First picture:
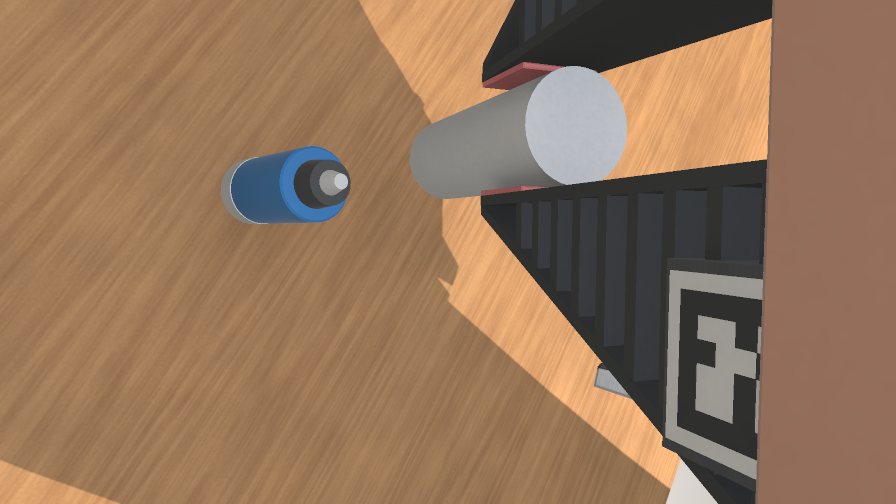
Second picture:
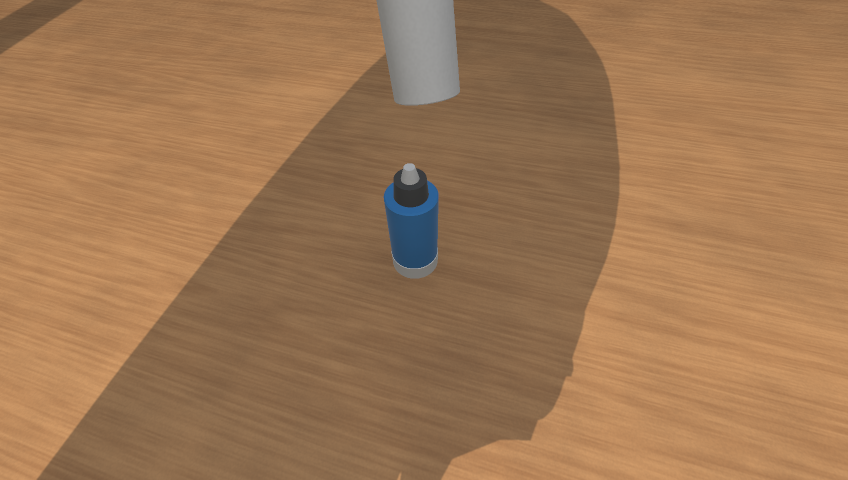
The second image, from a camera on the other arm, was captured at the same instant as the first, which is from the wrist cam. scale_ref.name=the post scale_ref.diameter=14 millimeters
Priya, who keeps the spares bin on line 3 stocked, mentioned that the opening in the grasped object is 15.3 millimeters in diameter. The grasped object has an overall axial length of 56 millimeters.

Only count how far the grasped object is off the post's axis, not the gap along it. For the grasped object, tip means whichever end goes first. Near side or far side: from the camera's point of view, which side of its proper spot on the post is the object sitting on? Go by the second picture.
Near side

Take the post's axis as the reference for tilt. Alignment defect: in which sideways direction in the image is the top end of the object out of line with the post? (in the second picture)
Left

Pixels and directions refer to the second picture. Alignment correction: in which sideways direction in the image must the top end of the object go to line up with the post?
Right

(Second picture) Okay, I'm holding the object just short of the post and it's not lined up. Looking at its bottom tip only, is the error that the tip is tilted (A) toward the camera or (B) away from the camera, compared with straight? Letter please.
A

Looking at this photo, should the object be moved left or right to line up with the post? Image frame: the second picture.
It should be moved left.
